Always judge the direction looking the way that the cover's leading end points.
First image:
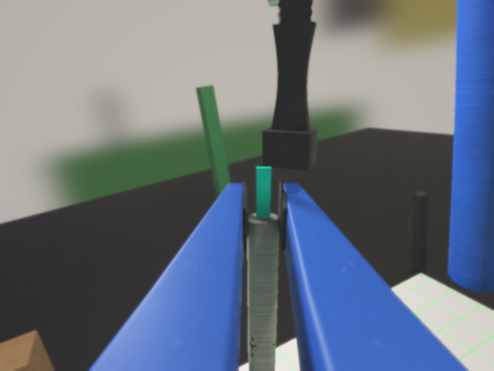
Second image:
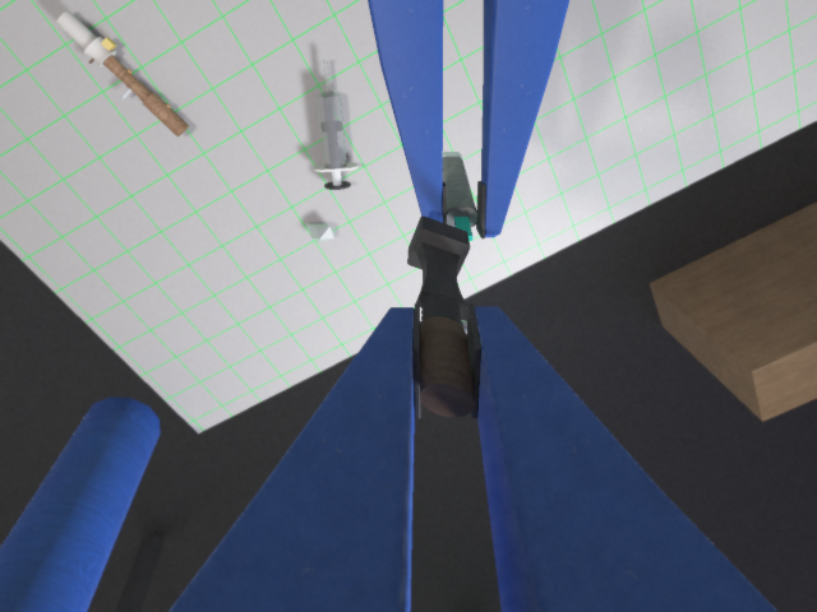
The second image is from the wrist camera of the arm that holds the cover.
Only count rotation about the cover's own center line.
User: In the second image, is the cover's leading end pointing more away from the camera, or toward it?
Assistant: away
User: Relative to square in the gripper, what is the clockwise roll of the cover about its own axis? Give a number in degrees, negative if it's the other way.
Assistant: 21
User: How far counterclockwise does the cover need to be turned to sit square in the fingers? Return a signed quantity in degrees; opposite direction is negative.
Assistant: 21
